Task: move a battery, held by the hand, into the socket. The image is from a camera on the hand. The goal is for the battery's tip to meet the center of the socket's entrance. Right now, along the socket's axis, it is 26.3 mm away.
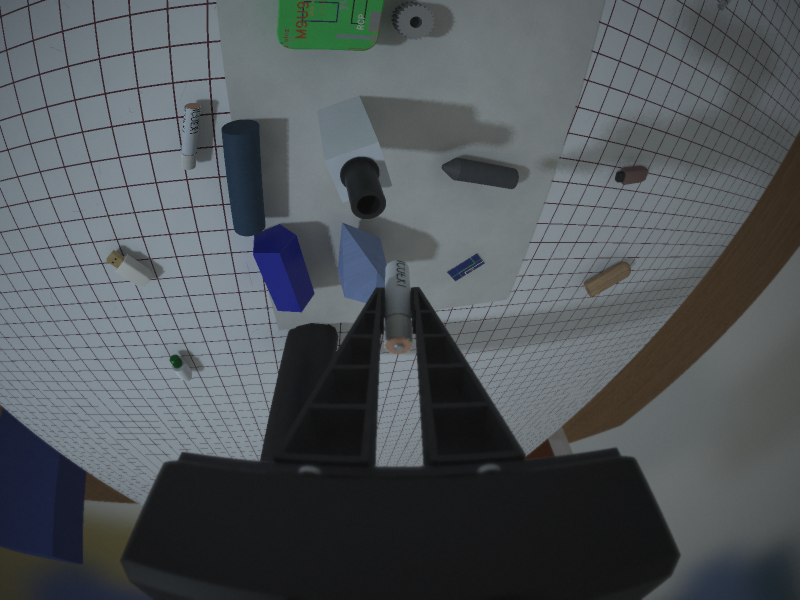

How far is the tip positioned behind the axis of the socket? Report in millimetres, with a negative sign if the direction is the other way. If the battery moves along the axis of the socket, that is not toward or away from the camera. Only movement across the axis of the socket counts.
18
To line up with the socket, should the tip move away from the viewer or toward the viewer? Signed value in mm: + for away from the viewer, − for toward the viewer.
-18
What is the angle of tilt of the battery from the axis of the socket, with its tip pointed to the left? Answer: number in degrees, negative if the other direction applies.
-10
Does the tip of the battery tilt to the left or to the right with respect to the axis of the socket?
right
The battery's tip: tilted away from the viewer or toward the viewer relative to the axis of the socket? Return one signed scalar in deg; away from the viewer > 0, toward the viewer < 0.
9
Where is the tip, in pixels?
(397, 269)
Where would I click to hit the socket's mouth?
(368, 205)
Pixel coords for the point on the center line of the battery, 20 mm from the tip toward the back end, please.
(397, 300)
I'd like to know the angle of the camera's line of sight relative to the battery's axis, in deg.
39
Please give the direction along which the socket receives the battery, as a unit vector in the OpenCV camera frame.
[-0.22, -0.74, 0.64]
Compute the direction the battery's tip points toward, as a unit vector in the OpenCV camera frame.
[-0.01, -0.68, 0.74]
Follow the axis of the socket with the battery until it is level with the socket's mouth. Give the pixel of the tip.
(385, 231)
